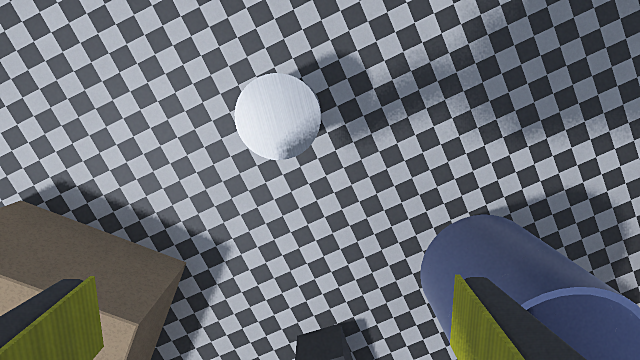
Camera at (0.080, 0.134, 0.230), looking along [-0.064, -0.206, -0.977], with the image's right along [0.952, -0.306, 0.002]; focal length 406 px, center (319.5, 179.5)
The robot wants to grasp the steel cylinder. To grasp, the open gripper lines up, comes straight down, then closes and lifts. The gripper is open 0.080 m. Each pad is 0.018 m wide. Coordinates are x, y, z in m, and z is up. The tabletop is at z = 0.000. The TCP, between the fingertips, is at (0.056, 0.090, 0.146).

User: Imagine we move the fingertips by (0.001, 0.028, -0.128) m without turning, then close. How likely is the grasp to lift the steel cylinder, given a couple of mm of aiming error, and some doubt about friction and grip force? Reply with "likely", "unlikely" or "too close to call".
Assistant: likely

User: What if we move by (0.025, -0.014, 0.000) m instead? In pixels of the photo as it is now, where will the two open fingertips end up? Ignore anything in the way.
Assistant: (223, 335) and (570, 333)

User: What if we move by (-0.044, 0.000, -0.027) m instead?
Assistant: (12, 304) and (279, 302)

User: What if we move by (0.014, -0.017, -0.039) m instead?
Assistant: (222, 280) and (467, 279)

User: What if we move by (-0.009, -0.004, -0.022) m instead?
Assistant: (118, 290) and (400, 288)

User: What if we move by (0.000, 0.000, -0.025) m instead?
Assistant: (145, 265) and (424, 264)
